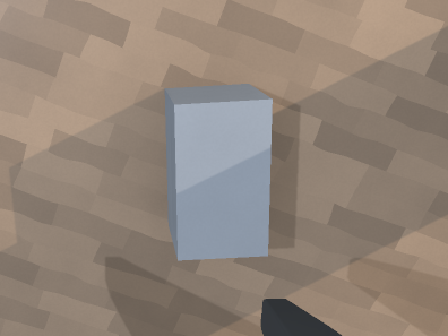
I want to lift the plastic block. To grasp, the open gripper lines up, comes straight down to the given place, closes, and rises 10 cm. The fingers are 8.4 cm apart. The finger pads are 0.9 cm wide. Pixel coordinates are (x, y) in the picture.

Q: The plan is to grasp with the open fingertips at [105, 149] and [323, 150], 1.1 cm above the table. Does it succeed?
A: Yes.
